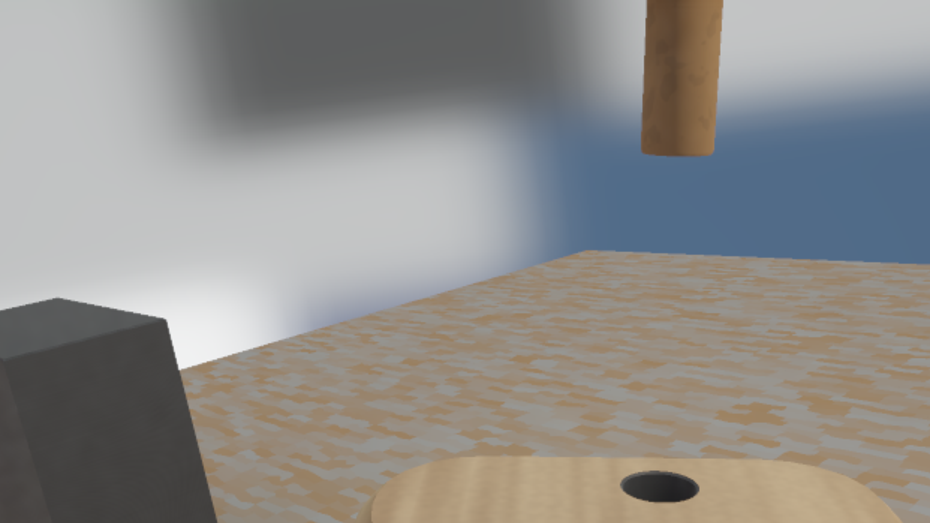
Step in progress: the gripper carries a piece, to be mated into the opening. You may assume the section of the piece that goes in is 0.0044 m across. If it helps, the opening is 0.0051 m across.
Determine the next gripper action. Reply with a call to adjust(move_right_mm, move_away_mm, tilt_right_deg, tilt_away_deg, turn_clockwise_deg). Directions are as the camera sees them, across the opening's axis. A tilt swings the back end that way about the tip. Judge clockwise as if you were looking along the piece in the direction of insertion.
adjust(0.0, 0.0, 0, 0, 0)

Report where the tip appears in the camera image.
(676, 153)

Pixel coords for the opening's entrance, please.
(659, 486)

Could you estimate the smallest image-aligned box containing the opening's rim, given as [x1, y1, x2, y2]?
[622, 471, 696, 501]

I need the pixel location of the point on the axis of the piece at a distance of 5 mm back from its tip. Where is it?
(681, 66)

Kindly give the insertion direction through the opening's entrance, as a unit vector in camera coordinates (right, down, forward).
[-0.01, 0.94, 0.33]

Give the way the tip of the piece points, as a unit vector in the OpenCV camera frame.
[-0.01, 0.94, 0.33]

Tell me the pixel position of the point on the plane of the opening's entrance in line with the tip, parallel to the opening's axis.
(659, 486)

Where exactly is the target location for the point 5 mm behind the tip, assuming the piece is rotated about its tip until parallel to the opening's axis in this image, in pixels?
(681, 66)
